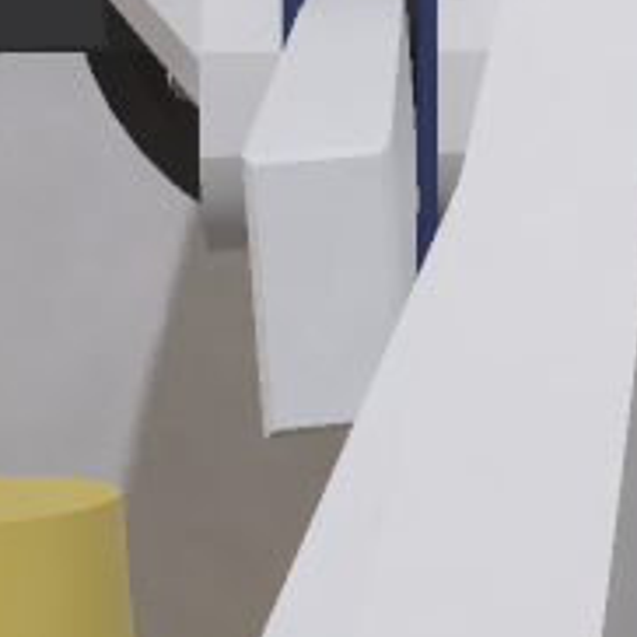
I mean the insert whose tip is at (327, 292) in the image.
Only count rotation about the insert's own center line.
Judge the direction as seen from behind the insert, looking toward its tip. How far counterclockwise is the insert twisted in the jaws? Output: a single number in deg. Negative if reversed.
-5
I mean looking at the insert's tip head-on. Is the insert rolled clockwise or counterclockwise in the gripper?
counterclockwise
